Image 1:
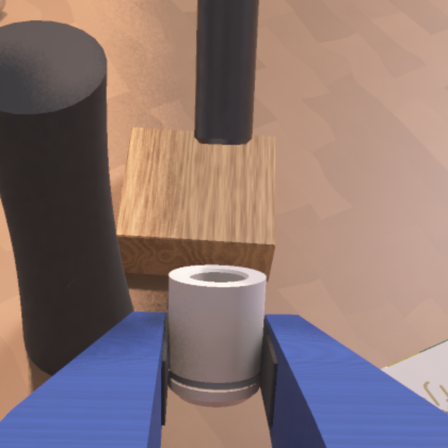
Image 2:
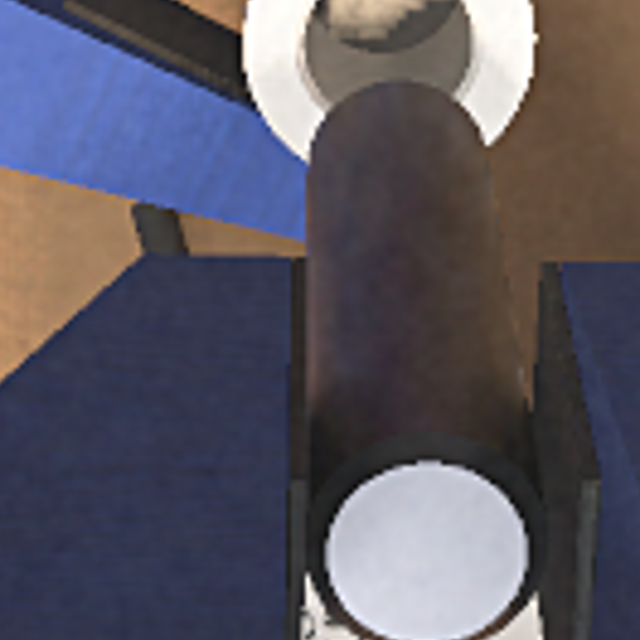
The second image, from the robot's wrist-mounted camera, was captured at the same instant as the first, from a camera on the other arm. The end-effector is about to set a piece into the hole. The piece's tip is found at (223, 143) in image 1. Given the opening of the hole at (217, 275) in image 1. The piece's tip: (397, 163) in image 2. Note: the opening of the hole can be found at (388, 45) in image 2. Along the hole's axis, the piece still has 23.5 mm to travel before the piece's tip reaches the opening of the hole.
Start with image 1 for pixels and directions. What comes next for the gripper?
It's lined up and straight, so push it straight in.
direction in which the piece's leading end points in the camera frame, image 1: [-0.02, 0.93, 0.37]
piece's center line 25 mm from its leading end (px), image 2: (409, 319)
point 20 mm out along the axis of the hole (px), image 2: (396, 141)
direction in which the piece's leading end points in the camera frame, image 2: [0.03, -0.43, 0.90]
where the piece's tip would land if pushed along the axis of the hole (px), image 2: (388, 48)
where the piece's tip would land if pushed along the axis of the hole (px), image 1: (218, 275)
